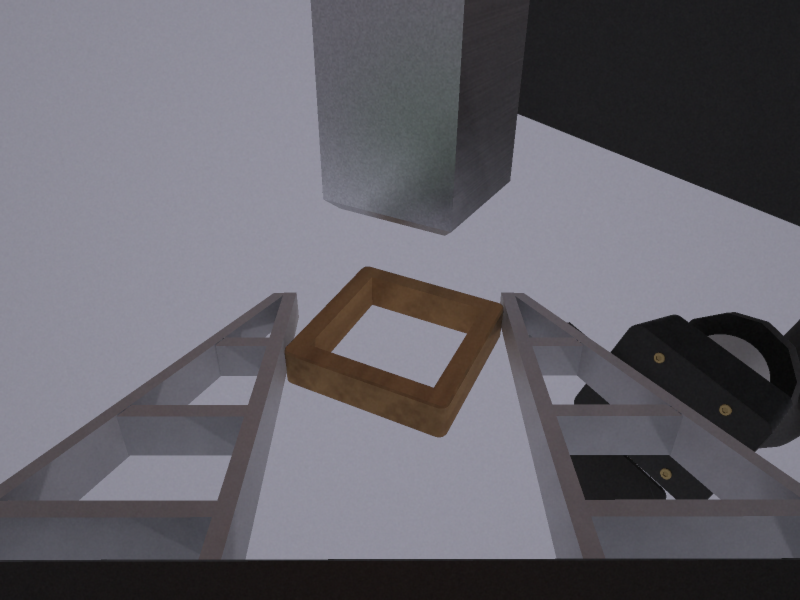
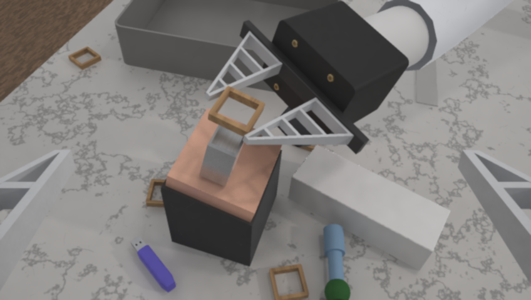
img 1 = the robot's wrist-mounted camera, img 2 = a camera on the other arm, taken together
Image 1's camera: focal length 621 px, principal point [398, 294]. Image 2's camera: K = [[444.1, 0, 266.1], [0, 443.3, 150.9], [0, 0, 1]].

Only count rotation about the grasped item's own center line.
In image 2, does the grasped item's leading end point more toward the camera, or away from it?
away

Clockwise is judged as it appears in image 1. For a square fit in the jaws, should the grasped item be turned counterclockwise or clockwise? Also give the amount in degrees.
counterclockwise, 26 degrees

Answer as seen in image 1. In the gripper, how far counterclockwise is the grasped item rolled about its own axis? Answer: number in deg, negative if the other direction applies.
-26

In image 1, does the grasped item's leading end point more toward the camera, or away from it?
toward

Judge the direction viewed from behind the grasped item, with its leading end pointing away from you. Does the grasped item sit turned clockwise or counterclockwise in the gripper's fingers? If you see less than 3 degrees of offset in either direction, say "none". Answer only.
counterclockwise
